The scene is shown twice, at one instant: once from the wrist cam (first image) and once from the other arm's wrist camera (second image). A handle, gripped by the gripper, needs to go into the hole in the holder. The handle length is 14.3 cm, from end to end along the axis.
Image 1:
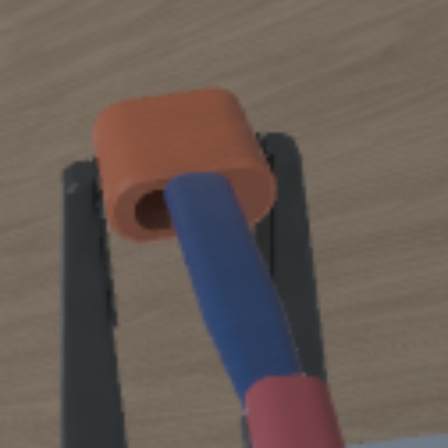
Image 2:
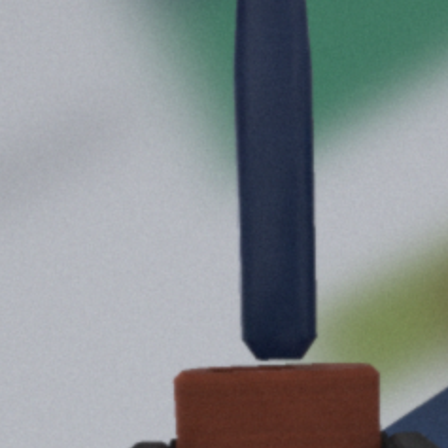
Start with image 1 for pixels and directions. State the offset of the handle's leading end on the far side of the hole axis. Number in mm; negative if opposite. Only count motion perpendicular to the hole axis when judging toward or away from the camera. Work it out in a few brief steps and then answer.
Image 1: leading end at (194, 182), hole at (171, 208)
Image 2: leading end at (279, 359), hole at (251, 368)
Let g be the gap along the axis, d the offset away from image 1's camera, and s the offset to the right in image 1
s ≈ 6.2 mm
In image 1 it looks -3.7 mm out along the axis: 0.5 g + 0.86 d - 0.02 s = -3.7
In image 2 it looks 1.5 mm out along the axis: 1.0 g - 0.08 d + 0.02 s = 1.5
Solving: g = 1.0 mm, d = -4.7 mm
=> -4.7
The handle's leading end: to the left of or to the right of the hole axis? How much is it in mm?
Right, 6.2 mm
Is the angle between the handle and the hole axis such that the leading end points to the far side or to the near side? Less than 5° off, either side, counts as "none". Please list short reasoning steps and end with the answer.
Leading end at (194, 182)
50 mm back along its center line: (243, 313)
If it were straight, that would be at (240, 319)
The difference has a component of 4.5 px to the near side
At about 4.66 px/mm, that's 4.5 / 4.66 = 1.0 mm
Its tail end leans asin(1.0 / 50) = 1° that way, so its leading end points to the far side
=> none
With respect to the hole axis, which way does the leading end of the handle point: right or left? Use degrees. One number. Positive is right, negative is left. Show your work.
Leading end at (194, 182)
50 mm back along its center line: (243, 313)
If it were straight, that would be at (240, 319)
The difference has a component of 4.7 px right
At about 5.86 px/mm, that's 4.7 / 5.86 = 0.8 mm
Its tail end leans asin(0.8 / 50) = 1° that way, so its leading end points left
=> -1
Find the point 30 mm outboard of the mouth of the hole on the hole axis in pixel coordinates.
(193, 285)
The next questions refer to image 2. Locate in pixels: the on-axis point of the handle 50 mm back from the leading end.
(272, 77)
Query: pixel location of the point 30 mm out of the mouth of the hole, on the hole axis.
(244, 195)
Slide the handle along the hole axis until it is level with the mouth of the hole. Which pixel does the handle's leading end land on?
(279, 365)
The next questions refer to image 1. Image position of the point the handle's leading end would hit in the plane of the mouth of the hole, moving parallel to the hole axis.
(193, 180)
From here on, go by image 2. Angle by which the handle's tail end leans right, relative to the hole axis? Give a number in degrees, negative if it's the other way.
1
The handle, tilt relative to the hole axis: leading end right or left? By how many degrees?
Left, 1°
